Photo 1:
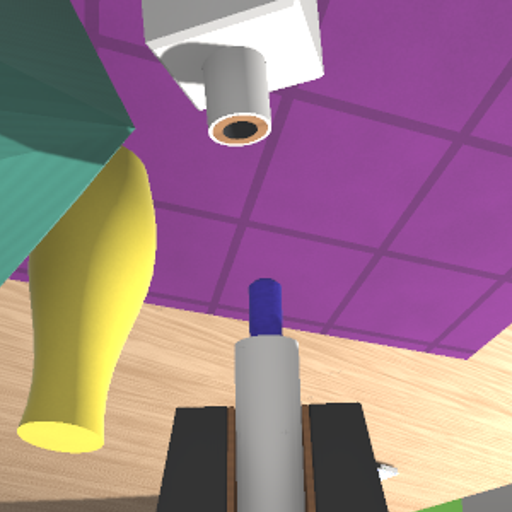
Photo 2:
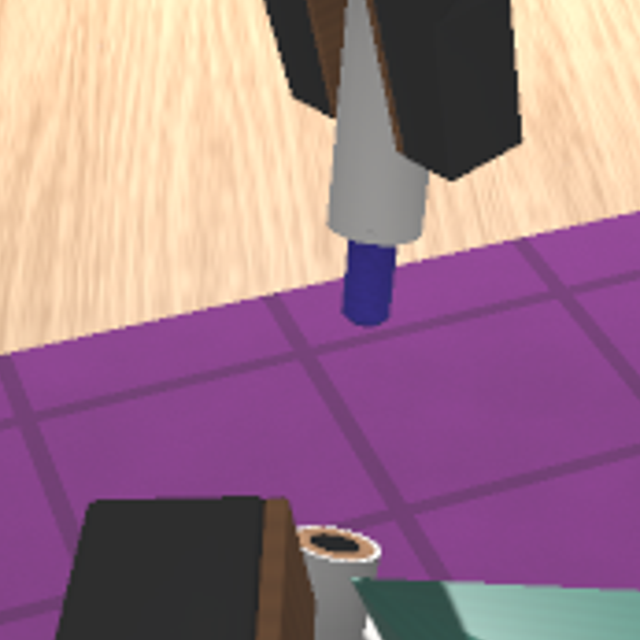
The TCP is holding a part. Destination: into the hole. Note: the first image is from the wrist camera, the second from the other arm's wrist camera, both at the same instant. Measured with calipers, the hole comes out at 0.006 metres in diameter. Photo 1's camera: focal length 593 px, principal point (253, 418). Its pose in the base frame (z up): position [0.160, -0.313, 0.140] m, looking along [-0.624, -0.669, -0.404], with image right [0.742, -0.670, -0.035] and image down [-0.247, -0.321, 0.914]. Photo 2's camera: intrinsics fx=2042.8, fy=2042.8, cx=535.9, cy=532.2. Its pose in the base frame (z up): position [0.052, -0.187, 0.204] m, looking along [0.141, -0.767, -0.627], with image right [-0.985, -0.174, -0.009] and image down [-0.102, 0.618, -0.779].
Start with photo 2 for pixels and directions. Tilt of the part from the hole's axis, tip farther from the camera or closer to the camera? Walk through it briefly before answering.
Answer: If it were straight, the part would be seen about 76° from end-on
It's seen about 67° from end-on
Its tail end leans 76 - 67 = 9° closer to the camera, so its tip points farther from the camera
Answer: Farther
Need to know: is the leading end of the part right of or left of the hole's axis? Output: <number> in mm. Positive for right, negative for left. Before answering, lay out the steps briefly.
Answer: Tip at (364, 320), hole at (334, 543)
Gap along the axis ≈ 26.6 mm
Pushed straight in, it lands at (322, 538)
Its miss has a component of 13.4 px left
Scale that way ≈ 8.64 px/mm
Offset = 13.4 / 8.64 = 1.6 mm
Answer: -1.6
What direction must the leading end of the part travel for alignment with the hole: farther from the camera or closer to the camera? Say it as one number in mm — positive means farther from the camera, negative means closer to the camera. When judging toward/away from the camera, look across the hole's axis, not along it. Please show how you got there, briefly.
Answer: Photo 2: tip at (364, 320), hole at (334, 543)
Photo 1: tip at (264, 282), hole at (240, 130)
Let g be the gap along the axis, d the offset away from photo 2's camera, and s the offset to the right in photo 2
s ≈ -1.5 mm
In photo 2 it looks 25.3 mm out along the axis: 0.94 g + 0.34 d = 25.3
In photo 1 it looks 1.8 mm across the axis (right is positive): 0.76 d - 0.65 s = 1.8
Solving: g = 26.5 mm, d = 1.1 mm
Answer: -1.1
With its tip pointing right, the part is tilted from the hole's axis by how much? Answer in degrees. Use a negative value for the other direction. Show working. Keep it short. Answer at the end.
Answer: Tip at (364, 320)
20 mm back along its center line: (383, 148)
If it were straight, that would be at (398, 144)
The difference has a component of 14.5 px left
At about 9.27 px/mm, that's 14.5 / 9.27 = 1.6 mm
Its tail end leans asin(1.6 / 20) = 5° that way, so its tip points right
Answer: 5
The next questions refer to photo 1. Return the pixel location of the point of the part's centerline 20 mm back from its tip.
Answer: (267, 398)
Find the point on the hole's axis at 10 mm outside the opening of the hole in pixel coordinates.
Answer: (245, 188)
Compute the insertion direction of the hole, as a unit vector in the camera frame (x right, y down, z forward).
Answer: [-0.09, -1.00, 0.03]
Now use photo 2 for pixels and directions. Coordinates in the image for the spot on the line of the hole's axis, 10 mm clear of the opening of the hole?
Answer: (350, 463)
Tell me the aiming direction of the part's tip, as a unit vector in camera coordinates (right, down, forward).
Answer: [-0.14, 0.87, 0.47]
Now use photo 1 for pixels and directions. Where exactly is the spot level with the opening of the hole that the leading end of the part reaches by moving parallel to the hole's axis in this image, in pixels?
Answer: (250, 127)
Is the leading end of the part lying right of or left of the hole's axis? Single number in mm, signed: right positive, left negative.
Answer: 1.8
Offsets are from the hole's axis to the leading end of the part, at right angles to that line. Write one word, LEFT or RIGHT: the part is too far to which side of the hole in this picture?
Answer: RIGHT
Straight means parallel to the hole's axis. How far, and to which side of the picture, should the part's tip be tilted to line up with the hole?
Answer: 4° to the left
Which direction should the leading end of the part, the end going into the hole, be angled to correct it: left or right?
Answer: left
